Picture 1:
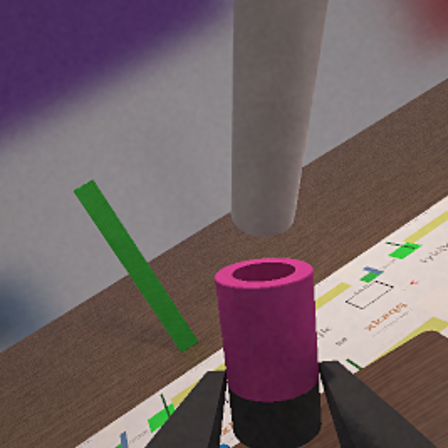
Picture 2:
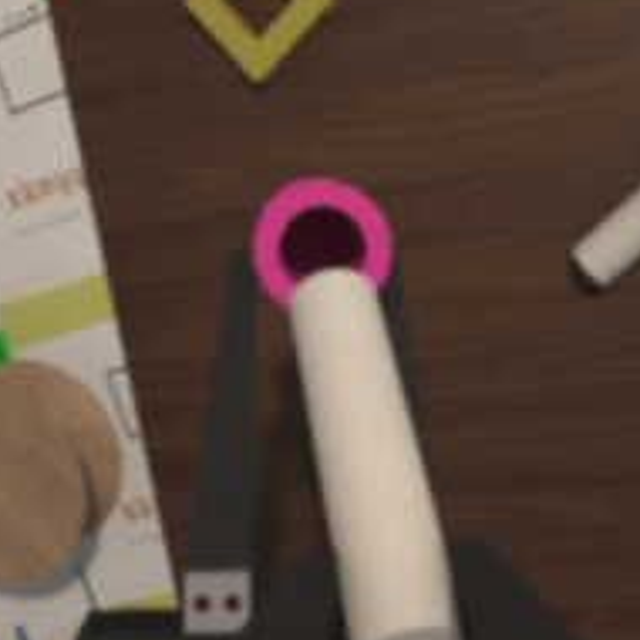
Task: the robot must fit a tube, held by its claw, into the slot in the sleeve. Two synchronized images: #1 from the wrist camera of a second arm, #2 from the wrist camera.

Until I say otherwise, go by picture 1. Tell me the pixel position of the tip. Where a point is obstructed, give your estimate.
[262, 215]

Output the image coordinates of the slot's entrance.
[263, 271]

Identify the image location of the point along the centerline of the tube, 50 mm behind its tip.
[275, 62]

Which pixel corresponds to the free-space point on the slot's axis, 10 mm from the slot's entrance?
[261, 243]

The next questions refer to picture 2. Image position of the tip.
[332, 299]

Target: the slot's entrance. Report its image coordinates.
[323, 250]

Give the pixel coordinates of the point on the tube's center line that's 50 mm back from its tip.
[372, 476]

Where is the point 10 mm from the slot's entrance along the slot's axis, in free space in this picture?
[325, 254]

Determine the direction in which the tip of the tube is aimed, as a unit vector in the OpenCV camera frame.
[-0.20, -0.73, 0.66]

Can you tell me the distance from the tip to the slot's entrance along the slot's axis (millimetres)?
20.9 mm

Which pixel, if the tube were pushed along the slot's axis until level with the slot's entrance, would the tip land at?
[327, 288]

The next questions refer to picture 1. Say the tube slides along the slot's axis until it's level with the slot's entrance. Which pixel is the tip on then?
[268, 279]

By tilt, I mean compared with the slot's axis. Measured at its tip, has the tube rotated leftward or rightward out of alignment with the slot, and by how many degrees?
Leftward, 7°

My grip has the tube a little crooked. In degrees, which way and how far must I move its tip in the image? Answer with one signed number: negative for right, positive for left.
-7°

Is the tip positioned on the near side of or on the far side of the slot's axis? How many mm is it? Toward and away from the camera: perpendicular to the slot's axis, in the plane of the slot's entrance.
Near side, 9.2 mm

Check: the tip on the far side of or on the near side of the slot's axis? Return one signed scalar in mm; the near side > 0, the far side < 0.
+9.2

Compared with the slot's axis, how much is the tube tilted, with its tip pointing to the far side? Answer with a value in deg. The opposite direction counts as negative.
+35

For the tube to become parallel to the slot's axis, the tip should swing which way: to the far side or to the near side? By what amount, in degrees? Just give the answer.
Near side, 35°

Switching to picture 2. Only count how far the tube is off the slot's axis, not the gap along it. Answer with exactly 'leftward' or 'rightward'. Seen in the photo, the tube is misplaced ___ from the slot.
rightward
